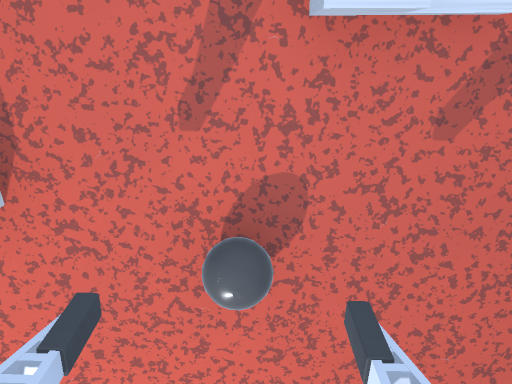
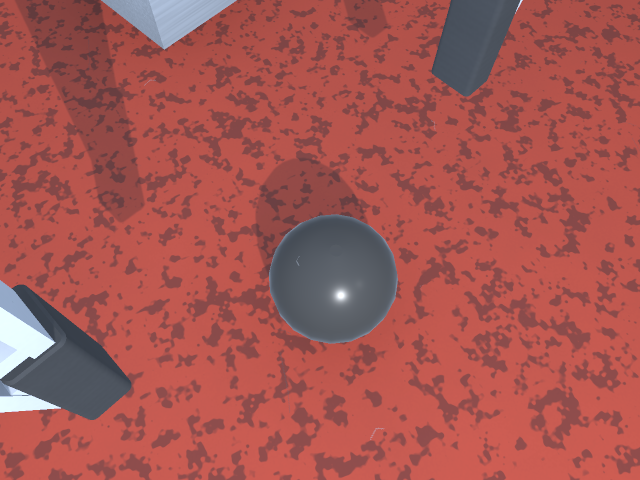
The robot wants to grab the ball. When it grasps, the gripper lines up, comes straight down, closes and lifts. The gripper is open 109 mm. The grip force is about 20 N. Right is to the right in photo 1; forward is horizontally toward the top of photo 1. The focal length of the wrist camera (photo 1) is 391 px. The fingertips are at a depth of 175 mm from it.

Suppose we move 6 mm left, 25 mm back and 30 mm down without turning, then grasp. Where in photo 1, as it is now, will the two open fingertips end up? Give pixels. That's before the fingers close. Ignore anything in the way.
(116, 309) and (318, 315)

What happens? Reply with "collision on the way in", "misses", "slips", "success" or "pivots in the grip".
slips

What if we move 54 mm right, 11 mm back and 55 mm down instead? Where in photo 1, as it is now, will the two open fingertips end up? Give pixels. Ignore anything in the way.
(229, 262) and (414, 268)

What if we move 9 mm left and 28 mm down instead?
(103, 270) and (316, 277)

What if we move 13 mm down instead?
(111, 287) and (339, 294)

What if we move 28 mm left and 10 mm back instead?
(42, 322) and (282, 329)
